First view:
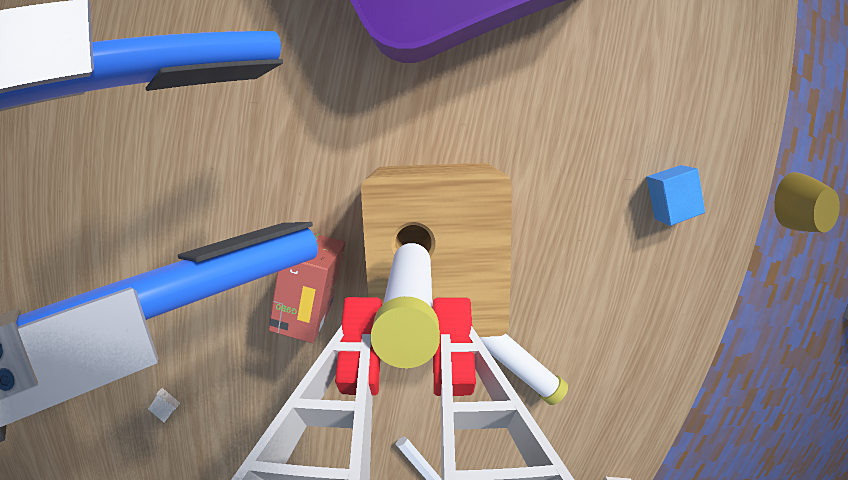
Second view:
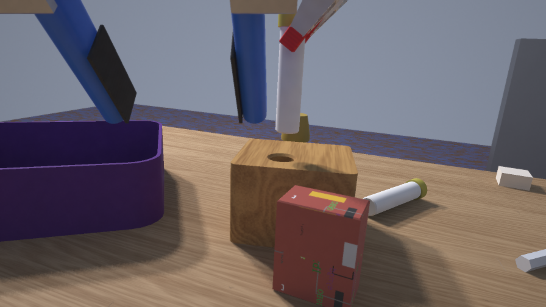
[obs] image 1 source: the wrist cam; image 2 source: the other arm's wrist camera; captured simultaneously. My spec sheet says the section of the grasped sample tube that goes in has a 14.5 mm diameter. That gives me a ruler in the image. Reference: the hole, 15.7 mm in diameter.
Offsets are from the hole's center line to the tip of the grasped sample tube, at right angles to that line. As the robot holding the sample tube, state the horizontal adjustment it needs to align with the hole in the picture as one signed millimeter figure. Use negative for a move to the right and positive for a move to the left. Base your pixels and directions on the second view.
+2 mm
